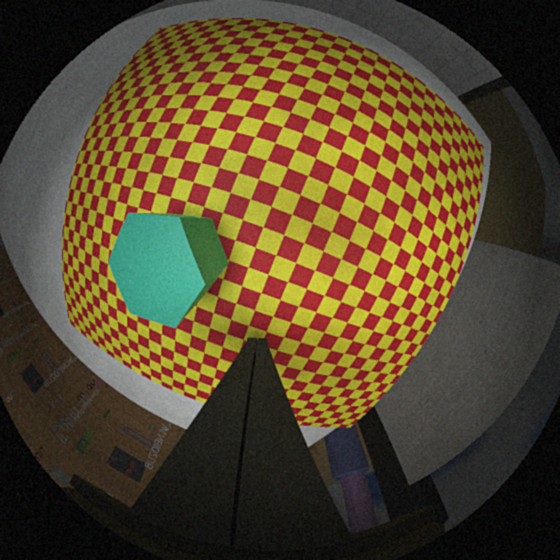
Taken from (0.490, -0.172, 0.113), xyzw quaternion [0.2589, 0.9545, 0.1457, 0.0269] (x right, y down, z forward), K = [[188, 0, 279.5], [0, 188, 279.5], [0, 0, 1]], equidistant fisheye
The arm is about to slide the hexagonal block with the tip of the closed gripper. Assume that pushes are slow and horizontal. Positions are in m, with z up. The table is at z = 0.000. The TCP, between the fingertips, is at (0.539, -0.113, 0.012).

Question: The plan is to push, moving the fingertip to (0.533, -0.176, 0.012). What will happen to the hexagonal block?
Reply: It slides, and turns counterclockwise by about 25° (seen from above).

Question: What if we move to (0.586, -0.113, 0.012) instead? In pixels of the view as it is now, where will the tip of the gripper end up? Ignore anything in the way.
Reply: (207, 367)
